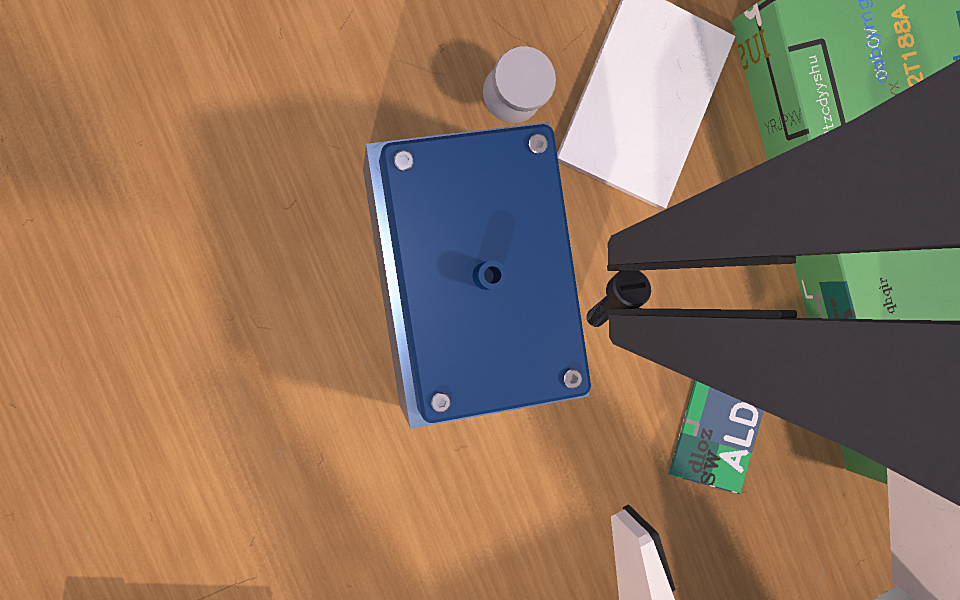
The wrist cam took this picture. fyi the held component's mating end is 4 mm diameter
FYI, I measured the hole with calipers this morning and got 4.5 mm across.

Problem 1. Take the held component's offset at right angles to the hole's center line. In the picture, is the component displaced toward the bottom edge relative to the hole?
Yes
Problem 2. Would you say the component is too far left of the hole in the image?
No
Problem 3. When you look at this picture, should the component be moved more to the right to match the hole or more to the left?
left
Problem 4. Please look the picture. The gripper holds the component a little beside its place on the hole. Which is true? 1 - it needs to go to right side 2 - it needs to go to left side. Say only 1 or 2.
2
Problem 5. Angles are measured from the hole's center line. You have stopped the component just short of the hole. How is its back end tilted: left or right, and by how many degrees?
Right, 4°
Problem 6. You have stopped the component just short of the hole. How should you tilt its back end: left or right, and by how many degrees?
Left, 4°
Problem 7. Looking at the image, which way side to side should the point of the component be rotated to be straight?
Right
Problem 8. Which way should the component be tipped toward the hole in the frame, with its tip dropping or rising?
rising
